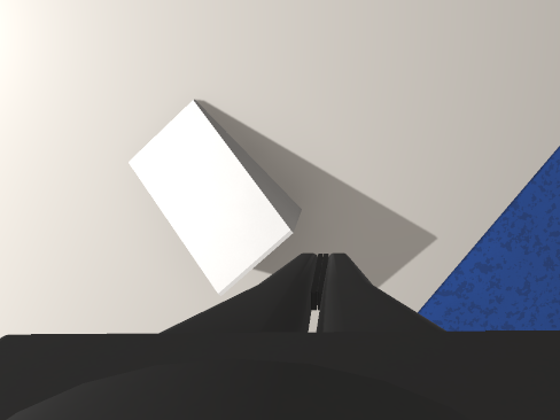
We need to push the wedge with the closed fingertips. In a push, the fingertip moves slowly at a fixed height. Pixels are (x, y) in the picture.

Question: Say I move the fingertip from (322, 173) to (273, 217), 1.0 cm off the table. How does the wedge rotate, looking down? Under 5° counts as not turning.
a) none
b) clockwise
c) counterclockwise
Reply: b
